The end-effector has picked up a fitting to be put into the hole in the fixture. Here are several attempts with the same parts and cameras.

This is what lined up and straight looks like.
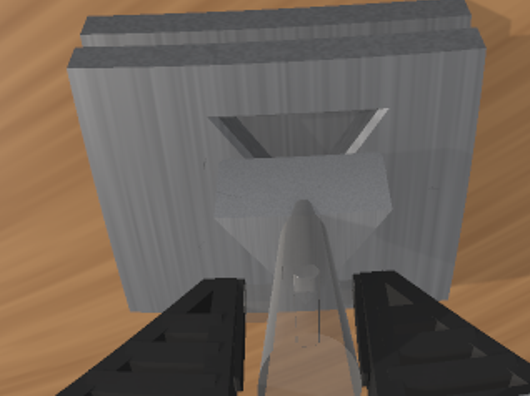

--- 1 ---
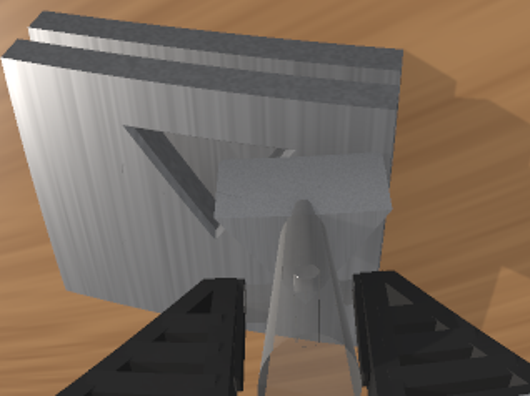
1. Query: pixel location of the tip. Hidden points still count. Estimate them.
[301, 187]
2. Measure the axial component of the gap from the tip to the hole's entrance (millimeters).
3.7 mm

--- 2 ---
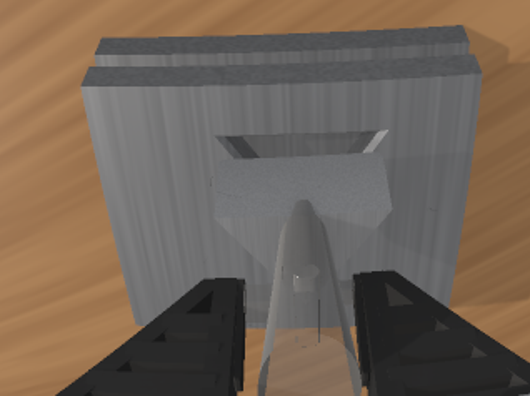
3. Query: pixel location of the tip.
[301, 187]
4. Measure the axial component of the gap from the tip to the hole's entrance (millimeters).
11.0 mm

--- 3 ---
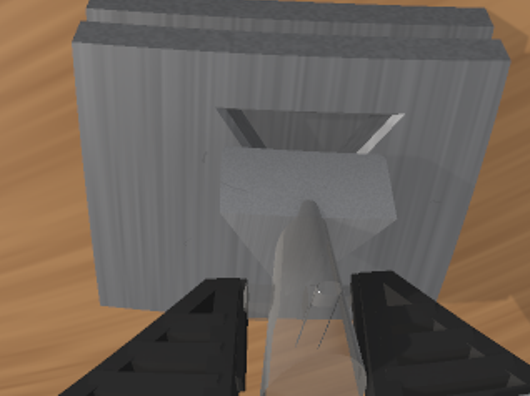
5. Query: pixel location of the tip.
[297, 179]
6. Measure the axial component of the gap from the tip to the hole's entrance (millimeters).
4.7 mm

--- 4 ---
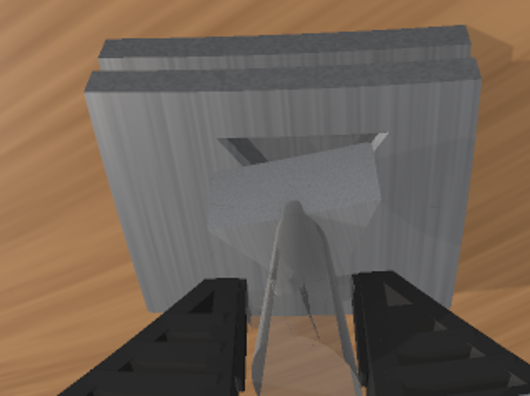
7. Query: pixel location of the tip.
[301, 187]
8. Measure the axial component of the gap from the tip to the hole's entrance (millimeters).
12.0 mm

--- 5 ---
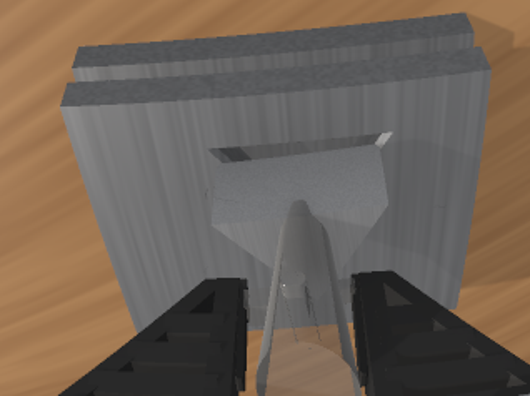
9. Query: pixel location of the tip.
[303, 184]
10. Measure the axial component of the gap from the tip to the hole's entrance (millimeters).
4.1 mm

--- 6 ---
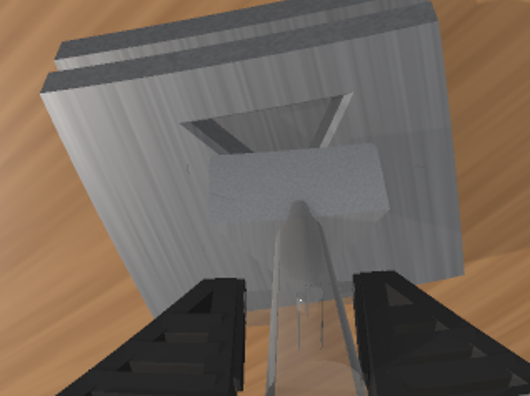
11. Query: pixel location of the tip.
[293, 177]
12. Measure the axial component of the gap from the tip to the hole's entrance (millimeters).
11.6 mm

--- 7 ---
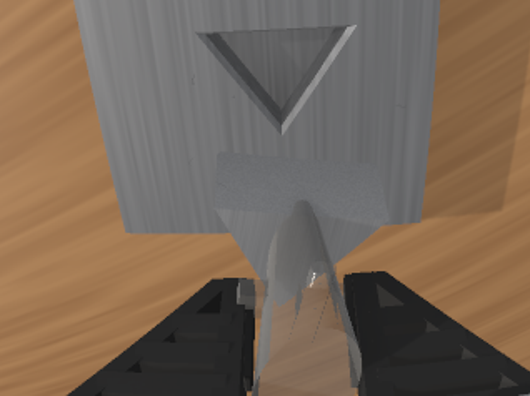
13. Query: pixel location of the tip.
[290, 190]
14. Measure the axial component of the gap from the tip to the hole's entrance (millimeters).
29.7 mm
